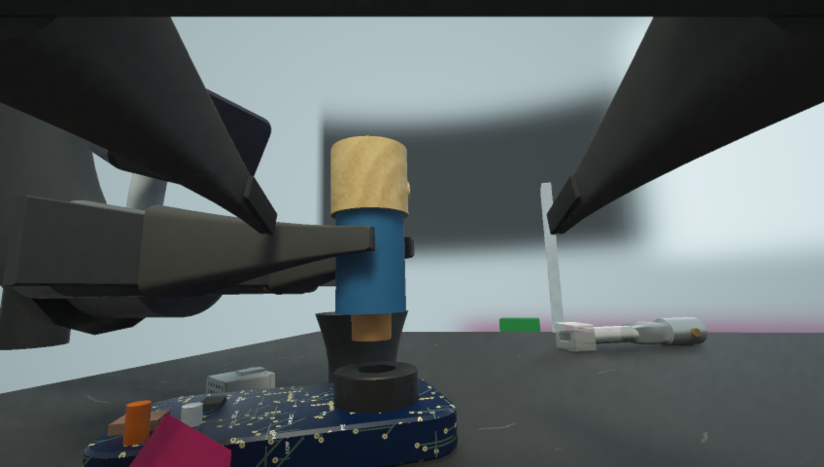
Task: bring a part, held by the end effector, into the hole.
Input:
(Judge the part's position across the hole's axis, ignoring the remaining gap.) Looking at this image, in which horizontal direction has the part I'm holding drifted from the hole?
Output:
To the left.
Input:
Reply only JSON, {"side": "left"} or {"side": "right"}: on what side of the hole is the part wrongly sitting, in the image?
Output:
{"side": "left"}
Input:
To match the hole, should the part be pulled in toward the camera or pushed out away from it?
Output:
Pushed out
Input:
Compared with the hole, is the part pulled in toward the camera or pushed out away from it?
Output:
Pulled in
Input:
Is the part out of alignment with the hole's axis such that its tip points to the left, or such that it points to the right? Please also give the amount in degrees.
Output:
0°
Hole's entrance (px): [376, 368]
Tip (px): [371, 339]
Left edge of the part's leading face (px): [352, 339]
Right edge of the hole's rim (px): [396, 367]
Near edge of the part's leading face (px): [371, 341]
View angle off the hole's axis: 79°
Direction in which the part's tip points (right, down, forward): [0.03, 0.99, -0.16]
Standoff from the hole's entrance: 9.1 mm
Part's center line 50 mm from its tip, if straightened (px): [369, 176]
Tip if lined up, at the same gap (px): [375, 337]
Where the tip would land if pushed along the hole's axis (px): [372, 371]
